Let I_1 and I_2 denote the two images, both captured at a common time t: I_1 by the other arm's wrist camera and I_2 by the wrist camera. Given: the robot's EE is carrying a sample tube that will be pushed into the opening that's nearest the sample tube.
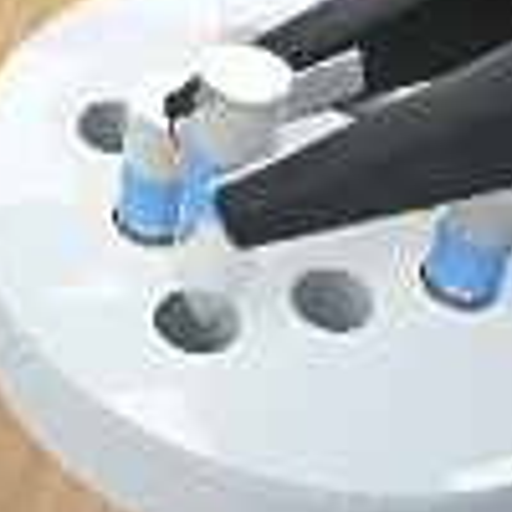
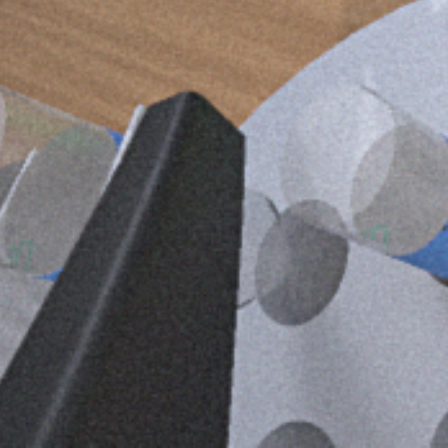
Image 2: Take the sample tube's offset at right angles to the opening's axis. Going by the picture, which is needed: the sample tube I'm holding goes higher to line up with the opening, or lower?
higher

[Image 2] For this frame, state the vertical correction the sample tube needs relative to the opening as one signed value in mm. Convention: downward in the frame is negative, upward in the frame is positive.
+1 mm

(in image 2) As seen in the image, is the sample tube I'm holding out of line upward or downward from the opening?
downward

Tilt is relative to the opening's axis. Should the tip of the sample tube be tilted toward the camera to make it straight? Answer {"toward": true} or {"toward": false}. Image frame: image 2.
{"toward": true}

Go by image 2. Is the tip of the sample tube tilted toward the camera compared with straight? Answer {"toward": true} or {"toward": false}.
{"toward": false}
